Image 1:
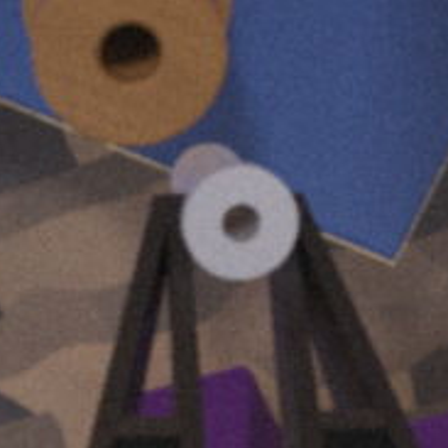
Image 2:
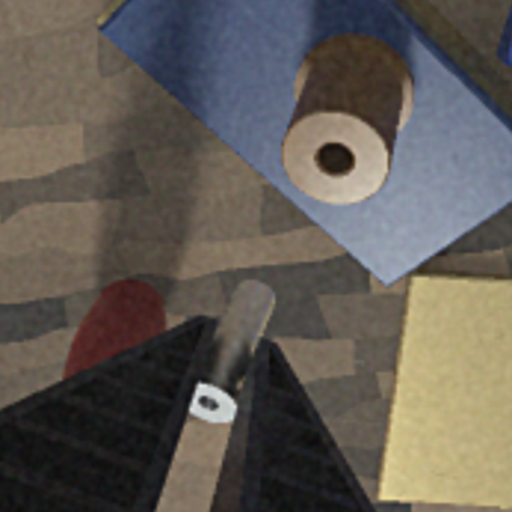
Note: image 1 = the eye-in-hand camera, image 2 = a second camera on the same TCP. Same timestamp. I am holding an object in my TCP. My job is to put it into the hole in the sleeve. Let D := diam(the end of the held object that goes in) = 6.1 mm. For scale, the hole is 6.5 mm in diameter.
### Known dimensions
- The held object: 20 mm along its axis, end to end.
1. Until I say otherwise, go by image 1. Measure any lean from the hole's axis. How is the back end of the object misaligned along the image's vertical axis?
Tilted up
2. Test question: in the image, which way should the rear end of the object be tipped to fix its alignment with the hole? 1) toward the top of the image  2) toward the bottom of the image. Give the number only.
2
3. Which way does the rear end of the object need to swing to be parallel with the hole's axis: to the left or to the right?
left
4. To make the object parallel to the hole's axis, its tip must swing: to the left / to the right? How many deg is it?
4° right
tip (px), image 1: (208, 180)
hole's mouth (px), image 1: (130, 55)
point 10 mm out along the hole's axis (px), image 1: (132, 81)
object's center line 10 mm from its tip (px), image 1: (223, 200)
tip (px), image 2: (256, 294)
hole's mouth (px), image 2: (335, 159)
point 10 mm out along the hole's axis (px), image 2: (326, 190)
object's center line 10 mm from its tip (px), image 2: (233, 346)
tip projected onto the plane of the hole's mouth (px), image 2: (305, 148)
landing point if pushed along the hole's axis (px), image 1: (185, 53)
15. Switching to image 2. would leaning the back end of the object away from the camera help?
no
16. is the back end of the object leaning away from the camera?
yes
